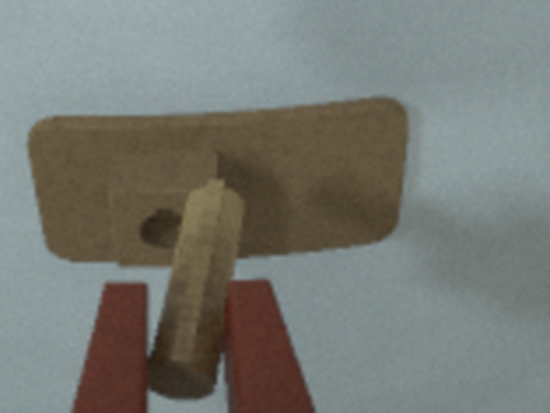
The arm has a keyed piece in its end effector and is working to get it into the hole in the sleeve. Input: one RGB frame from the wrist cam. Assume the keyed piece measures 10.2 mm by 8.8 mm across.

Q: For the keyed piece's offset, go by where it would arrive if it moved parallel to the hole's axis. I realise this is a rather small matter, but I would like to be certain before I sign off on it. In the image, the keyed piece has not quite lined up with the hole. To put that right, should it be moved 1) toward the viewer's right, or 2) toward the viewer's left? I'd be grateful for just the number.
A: 2

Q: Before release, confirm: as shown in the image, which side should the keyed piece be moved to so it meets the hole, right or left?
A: Left

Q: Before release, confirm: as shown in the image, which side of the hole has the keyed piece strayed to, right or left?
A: Right

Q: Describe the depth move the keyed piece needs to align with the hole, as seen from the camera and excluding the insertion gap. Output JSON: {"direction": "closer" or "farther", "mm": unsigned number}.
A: {"direction": "farther", "mm": 14.1}

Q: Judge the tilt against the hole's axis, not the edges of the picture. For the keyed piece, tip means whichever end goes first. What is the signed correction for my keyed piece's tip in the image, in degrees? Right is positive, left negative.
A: -9°

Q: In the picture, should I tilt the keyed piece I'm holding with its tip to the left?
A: Yes

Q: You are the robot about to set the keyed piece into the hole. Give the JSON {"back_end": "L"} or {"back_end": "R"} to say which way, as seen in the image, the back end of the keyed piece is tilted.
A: {"back_end": "L"}
